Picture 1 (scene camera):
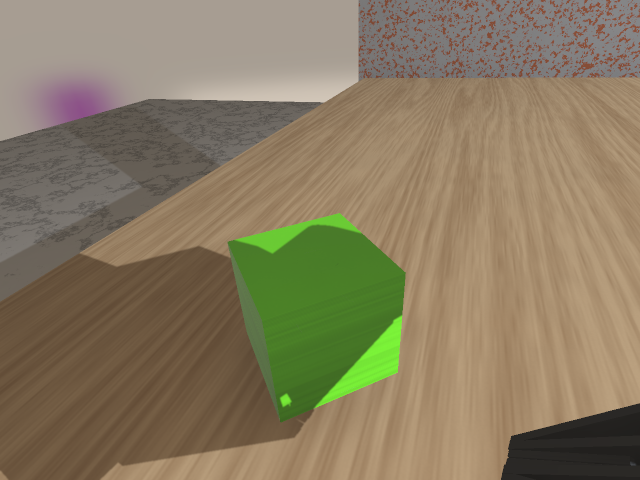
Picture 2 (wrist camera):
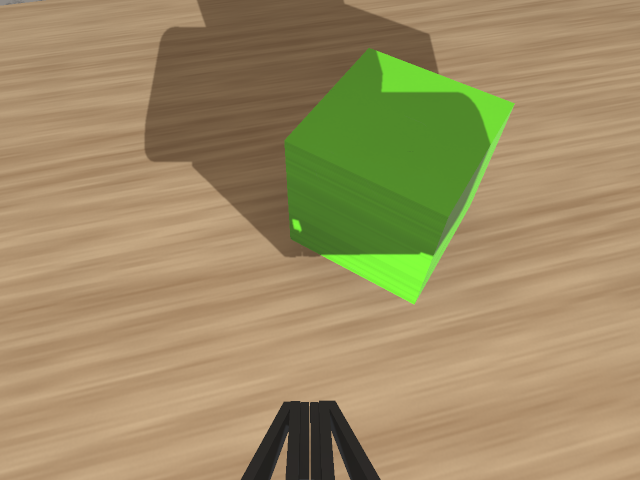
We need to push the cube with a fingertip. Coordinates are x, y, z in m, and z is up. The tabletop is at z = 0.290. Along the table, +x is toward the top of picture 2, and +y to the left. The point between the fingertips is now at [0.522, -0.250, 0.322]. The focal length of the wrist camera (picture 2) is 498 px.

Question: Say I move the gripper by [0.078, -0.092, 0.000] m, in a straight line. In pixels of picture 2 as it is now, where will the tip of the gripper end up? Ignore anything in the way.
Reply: [601, 160]

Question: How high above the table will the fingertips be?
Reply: 0.032 m

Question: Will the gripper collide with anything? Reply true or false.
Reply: false
